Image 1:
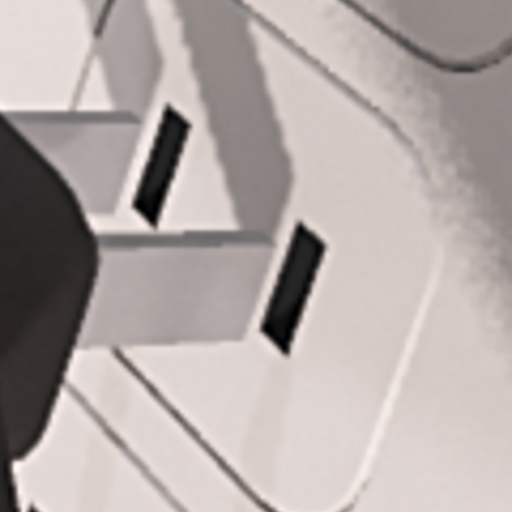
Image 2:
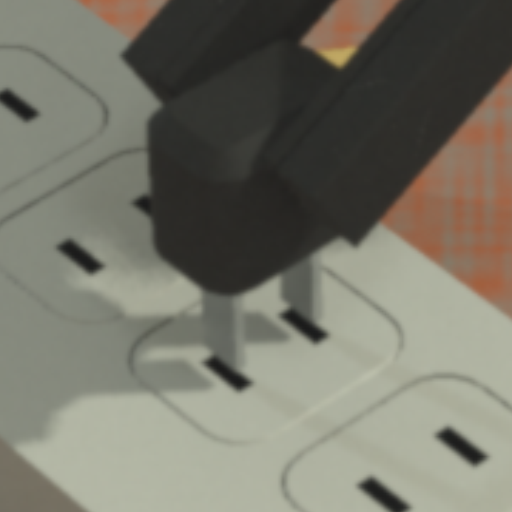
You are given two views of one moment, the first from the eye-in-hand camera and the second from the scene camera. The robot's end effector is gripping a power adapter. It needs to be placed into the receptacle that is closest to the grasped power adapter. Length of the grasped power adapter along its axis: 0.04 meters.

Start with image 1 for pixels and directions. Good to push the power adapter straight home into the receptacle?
Yes. It's lined up and straight, so slide it straight in.
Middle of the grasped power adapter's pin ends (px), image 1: [189, 221]
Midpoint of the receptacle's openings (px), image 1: [224, 224]
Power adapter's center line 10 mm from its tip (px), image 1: [58, 224]
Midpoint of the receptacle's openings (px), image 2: [265, 349]
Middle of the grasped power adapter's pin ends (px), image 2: [263, 334]
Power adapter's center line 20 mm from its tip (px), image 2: [259, 216]
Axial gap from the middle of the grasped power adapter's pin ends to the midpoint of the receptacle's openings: 2.6 mm
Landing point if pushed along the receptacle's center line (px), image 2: [264, 349]
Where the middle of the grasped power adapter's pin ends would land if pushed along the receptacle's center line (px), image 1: [222, 221]
